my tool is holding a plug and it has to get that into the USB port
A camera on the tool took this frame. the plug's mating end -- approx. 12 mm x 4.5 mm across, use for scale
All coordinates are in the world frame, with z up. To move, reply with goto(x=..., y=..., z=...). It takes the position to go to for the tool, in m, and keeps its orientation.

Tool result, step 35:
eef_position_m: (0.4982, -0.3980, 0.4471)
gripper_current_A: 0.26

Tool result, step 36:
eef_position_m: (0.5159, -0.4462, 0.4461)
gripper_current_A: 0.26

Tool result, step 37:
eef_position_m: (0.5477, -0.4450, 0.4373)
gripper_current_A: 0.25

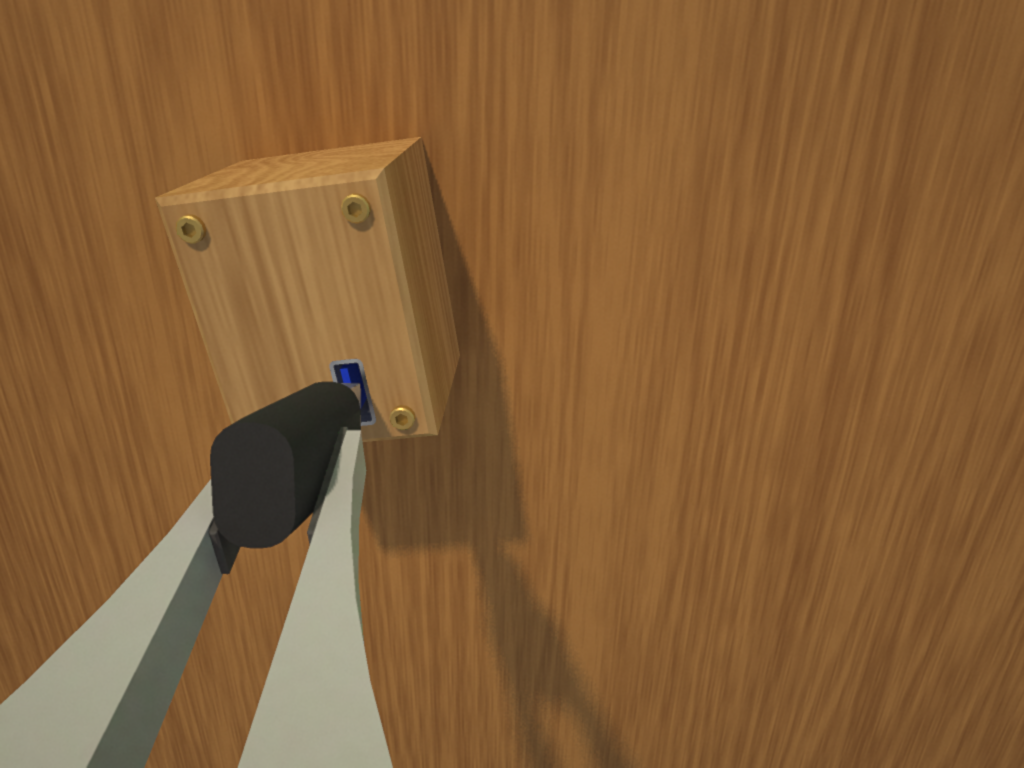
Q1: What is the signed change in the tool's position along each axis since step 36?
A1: (0.0318, 0.0012, -0.0088)
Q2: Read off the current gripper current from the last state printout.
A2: 0.25 A
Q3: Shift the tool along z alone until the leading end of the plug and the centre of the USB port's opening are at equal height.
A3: goto(x=0.5477, y=-0.4450, z=0.4333)
